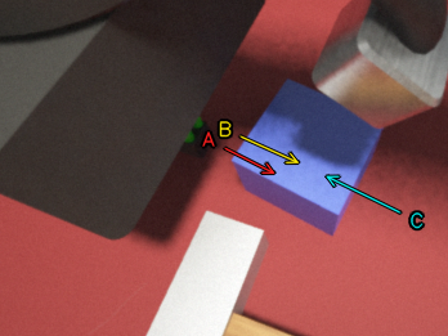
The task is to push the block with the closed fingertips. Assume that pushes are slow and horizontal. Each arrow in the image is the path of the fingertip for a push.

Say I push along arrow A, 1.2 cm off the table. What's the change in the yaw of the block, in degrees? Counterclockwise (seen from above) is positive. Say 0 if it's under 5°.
18
